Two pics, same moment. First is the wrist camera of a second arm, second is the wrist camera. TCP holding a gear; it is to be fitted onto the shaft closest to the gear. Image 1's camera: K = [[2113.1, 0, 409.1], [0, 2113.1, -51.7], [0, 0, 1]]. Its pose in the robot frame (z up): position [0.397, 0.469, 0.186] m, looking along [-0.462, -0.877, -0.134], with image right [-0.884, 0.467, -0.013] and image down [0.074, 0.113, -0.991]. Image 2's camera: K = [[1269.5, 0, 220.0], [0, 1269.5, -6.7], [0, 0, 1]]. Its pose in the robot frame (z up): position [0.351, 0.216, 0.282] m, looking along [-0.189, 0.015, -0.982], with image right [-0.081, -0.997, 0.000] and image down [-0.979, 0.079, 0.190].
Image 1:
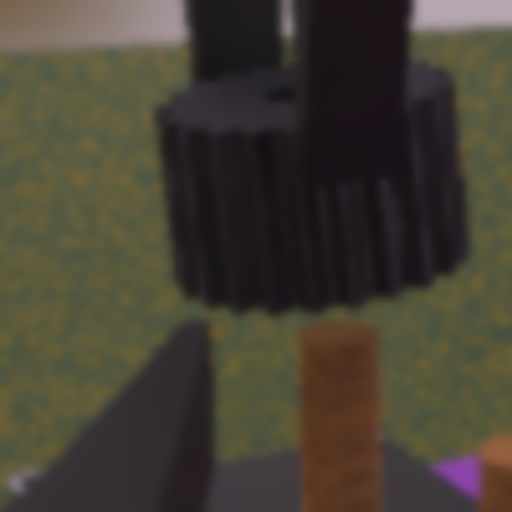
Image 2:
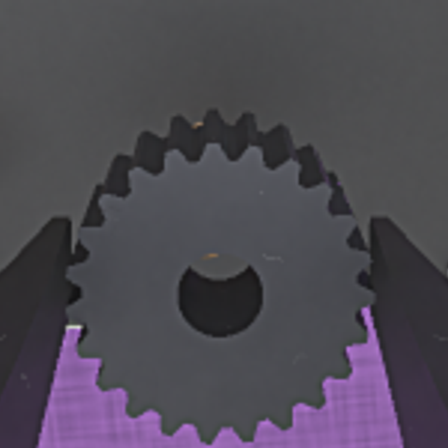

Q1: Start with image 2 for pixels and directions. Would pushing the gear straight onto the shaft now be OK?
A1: No. Swing the gear's back end 6° away from the camera, pivoting on its leading end. Move the gear 3 mm left and 1 mm away from the camera. Then push it straight on.
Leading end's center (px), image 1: (324, 264)
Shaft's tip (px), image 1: (338, 333)
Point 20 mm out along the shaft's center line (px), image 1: (336, 187)
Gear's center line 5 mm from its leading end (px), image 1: (320, 228)
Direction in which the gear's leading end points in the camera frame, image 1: [0.11, 0.98, 0.17]
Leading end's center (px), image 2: (218, 242)
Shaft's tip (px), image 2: (201, 225)
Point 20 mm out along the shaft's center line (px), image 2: (199, 278)
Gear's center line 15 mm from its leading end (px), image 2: (219, 274)
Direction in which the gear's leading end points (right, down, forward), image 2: [-0.01, -0.09, 1.00]
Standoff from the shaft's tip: 9 mm
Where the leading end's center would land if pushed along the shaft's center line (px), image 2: (219, 220)
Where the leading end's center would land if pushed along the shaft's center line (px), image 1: (325, 329)

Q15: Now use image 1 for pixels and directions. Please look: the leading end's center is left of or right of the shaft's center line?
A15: Left

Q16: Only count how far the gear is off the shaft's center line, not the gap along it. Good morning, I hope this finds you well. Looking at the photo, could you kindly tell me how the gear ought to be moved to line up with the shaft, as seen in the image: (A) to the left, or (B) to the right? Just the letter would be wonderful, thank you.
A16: B

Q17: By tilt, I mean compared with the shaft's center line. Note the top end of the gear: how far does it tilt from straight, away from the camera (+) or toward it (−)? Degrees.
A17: -2°

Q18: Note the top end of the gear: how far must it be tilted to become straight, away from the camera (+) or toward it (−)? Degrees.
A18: 2°
